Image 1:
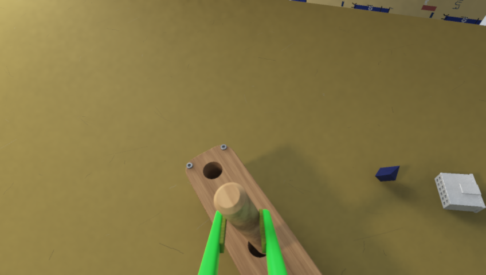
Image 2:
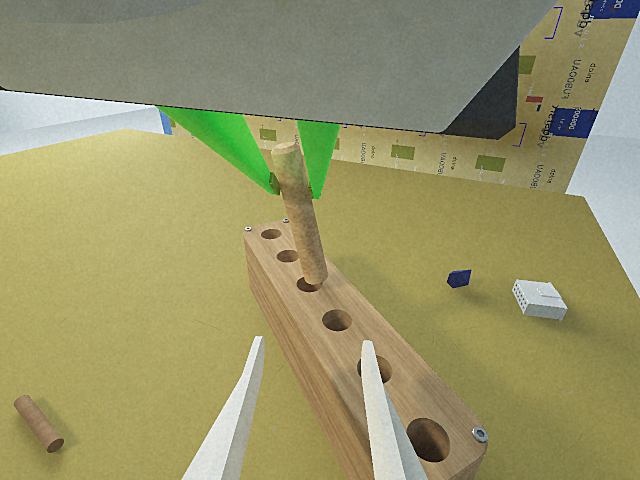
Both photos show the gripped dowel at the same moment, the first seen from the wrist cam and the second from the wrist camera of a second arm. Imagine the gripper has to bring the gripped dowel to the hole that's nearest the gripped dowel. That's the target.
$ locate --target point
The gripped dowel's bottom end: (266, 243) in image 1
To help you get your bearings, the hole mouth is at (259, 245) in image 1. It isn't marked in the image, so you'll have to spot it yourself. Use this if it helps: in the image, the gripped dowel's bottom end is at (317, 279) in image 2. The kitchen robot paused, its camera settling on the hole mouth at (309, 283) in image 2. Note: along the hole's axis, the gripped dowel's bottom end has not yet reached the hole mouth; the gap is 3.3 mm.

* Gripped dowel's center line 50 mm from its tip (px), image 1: (246, 218)
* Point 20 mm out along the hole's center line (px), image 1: (258, 236)
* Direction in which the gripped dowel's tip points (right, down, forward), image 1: [0.26, 0.55, 0.79]
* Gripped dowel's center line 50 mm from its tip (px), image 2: (297, 201)
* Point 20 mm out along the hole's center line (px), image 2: (308, 255)
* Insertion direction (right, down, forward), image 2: [-0.01, 0.87, 0.50]
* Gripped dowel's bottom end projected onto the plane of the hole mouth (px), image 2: (317, 283)
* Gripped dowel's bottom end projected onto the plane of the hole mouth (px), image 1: (266, 244)

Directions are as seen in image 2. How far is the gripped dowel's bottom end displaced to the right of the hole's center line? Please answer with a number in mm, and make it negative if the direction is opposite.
4.5

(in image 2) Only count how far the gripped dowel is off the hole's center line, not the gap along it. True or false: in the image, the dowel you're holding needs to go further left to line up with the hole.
True

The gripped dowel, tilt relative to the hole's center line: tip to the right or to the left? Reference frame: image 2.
Right

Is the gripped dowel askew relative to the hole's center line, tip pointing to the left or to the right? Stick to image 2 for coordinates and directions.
Right

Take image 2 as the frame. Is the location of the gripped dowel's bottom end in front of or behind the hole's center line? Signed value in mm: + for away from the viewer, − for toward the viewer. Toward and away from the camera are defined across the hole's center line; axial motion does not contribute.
-0.2

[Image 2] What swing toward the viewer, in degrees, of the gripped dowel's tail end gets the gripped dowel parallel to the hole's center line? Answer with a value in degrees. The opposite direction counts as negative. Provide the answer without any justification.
1
